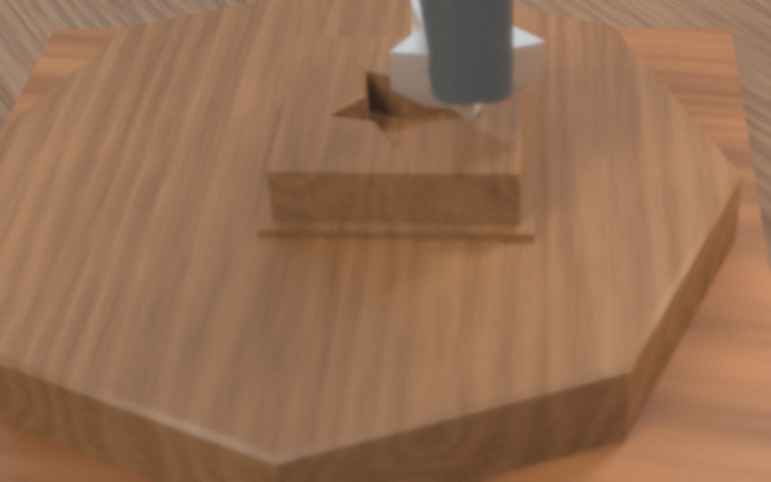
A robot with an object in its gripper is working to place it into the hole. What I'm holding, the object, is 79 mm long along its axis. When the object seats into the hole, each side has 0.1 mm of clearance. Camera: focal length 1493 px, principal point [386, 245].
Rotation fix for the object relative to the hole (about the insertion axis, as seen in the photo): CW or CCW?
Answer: CW
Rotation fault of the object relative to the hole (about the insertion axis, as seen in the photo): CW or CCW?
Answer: CCW
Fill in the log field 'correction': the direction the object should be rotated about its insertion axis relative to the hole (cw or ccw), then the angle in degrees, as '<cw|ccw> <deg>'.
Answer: cw 10
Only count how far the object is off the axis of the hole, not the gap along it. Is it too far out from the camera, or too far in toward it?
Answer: Too far in toward the camera, 6.8 mm.
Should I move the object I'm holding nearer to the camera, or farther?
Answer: I should move it farther.
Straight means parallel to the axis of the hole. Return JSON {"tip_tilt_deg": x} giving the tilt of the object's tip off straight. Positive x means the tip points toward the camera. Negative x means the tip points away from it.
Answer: {"tip_tilt_deg": -4}
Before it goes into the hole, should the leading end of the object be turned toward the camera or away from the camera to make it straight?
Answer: toward
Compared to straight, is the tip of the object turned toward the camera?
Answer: No
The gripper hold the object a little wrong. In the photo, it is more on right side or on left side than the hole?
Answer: Right side
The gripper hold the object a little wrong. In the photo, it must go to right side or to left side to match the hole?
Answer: Left side
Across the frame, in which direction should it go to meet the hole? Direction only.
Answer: left
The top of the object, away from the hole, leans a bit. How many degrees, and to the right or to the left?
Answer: 2° to the right
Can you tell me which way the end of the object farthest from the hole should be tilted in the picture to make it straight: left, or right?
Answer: Left
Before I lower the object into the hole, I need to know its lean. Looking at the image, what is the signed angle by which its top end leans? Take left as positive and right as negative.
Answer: -2°
